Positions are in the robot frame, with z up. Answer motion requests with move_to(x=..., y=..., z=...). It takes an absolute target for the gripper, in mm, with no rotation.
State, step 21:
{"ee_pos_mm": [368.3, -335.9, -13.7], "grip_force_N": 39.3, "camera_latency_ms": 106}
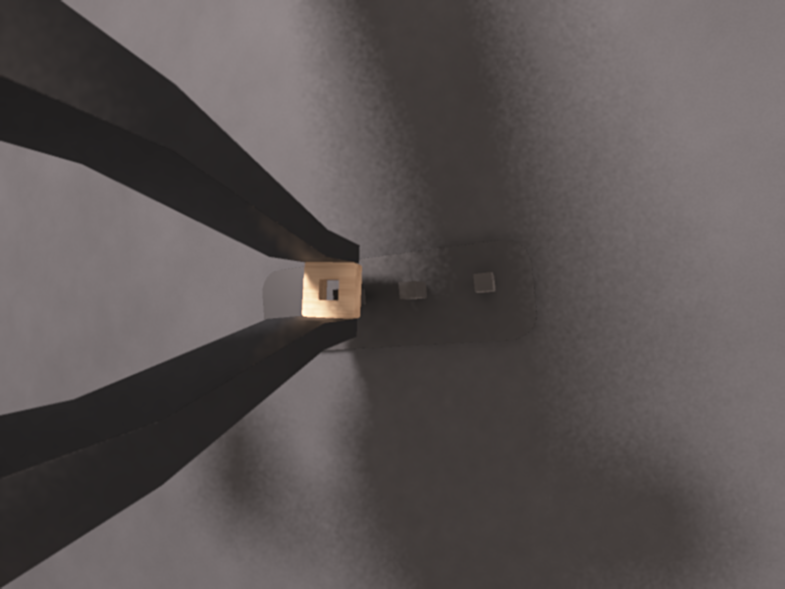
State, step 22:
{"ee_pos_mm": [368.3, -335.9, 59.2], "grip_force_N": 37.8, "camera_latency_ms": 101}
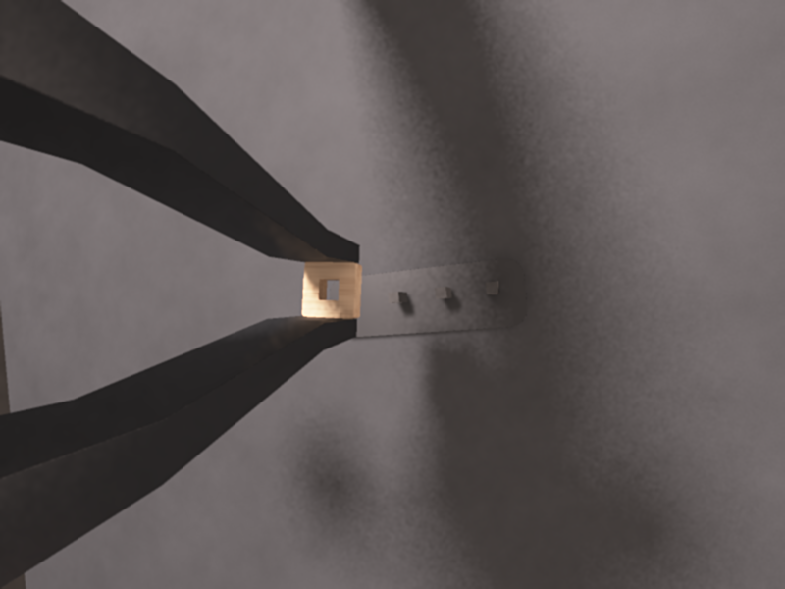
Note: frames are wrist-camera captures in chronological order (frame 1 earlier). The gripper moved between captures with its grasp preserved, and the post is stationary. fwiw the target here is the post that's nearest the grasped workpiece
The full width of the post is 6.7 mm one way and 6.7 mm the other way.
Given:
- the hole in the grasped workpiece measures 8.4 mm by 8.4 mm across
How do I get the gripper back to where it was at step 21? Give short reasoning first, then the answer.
Now at [368.3, -335.9, 59.2]
Move by [0.0, 0.0, -72.9]
x: 368.3 + 0.0 = 368.3
y: -335.9 + 0.0 = -335.9
z: 59.2 - 72.9 = -13.7
=> move_to(x=368.3, y=-335.9, z=-13.7)
